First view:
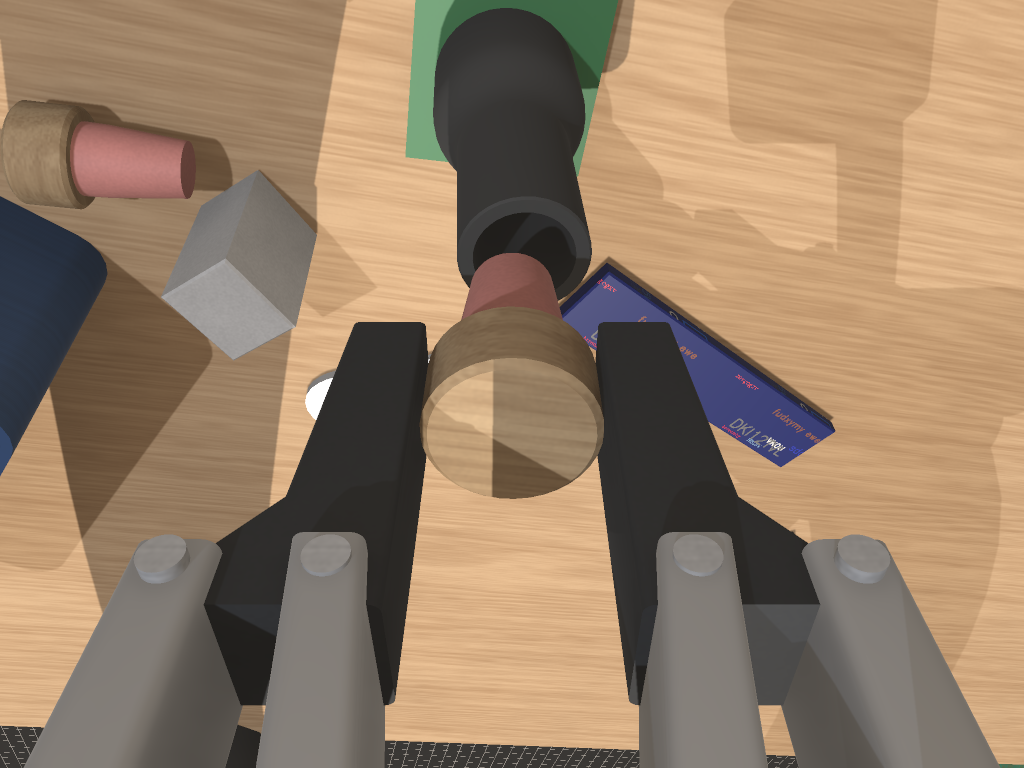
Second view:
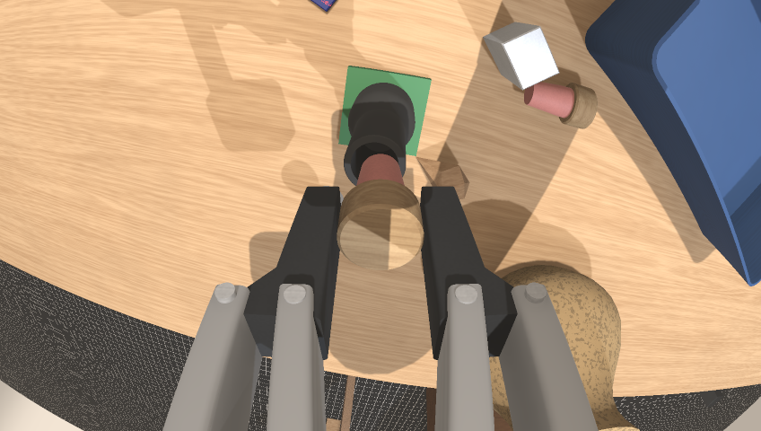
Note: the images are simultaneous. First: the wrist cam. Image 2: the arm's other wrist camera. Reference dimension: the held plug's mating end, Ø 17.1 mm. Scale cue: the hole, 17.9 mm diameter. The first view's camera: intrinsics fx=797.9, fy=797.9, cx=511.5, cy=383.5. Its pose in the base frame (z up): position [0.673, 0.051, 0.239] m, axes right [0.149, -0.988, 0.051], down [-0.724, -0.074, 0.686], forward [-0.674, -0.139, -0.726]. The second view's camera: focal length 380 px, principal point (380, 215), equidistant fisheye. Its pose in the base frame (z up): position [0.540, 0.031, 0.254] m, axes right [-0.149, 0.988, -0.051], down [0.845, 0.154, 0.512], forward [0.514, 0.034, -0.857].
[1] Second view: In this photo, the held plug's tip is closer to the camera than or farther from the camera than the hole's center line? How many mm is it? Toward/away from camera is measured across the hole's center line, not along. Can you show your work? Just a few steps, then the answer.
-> The second view: tip at (380, 171), hole at (374, 165)
The first view: tip at (512, 289), hole at (524, 257)
Let g be the gap along the axis, d the offset away from the second view's camera, and s the offset to the right in the second view
s ≈ 2.4 mm
In the second view it looks 1.8 mm out along the axis: 0.4 g + 0.92 d - 0.02 s = 1.8
In the first view it looks 5.0 mm out along the axis: 0.57 g - 0.8 d - 0.19 s = 5.0
Solving: g = 7.7 mm, d = -1.3 mm
Final answer: 1.3 mm closer
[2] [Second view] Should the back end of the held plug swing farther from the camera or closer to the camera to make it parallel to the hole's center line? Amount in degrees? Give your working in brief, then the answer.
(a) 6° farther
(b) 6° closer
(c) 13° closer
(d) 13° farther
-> If it were straight, the held plug would be seen about 24° from end-on
It's seen about 30° from end-on
Its back end leans 30 - 24 = 6° farther from the camera, so its tip points closer to the camera
Final answer: b
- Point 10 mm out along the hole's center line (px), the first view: (528, 292)
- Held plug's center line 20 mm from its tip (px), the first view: (512, 359)
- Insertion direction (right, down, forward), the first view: [-0.05, -0.69, 0.73]
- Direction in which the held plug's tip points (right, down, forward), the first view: [0.00, -0.60, 0.80]
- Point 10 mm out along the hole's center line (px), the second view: (372, 176)
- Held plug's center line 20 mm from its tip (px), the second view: (380, 204)
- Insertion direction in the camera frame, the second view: [0.05, -0.51, 0.86]
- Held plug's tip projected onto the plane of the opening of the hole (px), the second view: (381, 162)
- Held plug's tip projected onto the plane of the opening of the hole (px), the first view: (509, 263)
